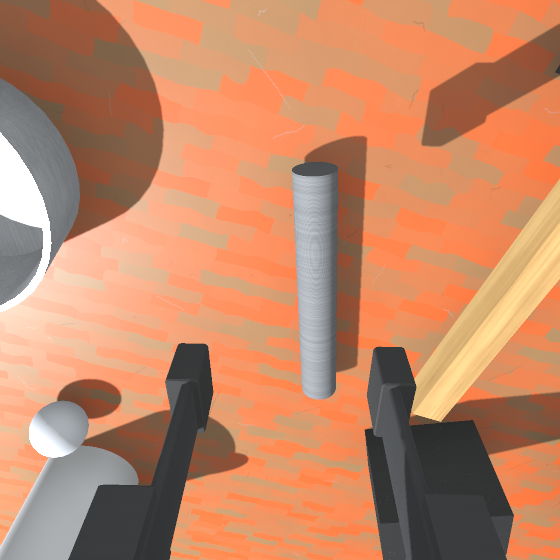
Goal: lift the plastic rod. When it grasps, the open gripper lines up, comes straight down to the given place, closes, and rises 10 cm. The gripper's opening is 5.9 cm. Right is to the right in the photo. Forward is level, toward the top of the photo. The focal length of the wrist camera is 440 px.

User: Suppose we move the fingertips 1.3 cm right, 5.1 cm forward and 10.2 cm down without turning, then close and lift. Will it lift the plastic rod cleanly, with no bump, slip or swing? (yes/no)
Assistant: yes

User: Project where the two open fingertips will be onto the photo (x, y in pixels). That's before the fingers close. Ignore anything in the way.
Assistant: (260, 155) and (376, 156)

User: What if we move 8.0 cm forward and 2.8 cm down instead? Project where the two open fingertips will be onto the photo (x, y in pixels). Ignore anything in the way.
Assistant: (205, 131) and (383, 132)

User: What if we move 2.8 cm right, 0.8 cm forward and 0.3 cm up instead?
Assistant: (286, 361) and (453, 364)

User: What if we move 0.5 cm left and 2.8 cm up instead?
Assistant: (181, 430) and (366, 434)

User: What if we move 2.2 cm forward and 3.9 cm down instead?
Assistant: (221, 265) and (361, 267)

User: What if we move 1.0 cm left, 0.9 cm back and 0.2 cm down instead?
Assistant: (188, 383) and (340, 386)

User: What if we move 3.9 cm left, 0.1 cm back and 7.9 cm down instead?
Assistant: (162, 264) and (274, 265)

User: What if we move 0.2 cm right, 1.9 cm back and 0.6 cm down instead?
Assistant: (222, 393) and (366, 396)

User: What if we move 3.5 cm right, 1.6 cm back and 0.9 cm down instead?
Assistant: (303, 384) and (449, 387)
